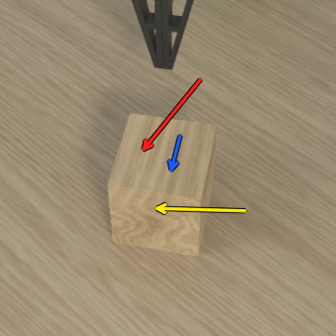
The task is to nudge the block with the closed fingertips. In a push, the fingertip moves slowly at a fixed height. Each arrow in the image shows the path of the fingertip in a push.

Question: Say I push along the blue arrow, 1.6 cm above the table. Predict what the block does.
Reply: It slides along with almost no turn.
